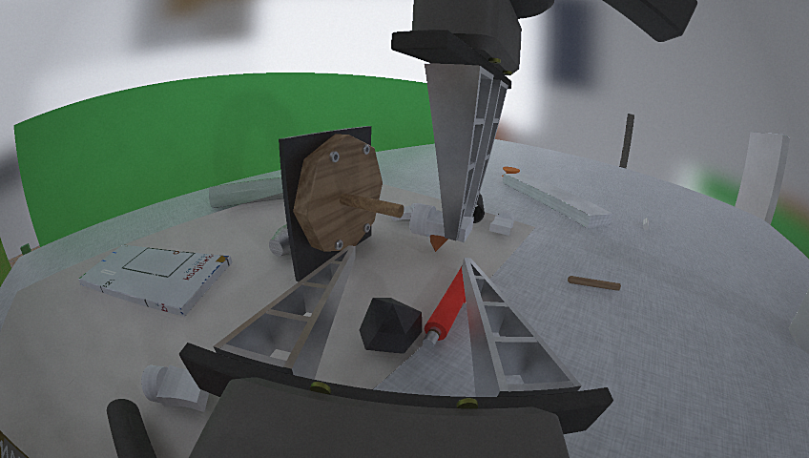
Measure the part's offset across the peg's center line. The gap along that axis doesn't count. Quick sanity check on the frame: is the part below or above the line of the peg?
Below
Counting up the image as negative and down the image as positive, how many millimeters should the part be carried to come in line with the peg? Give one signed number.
-2 mm
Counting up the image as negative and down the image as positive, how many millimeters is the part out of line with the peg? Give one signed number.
+2 mm
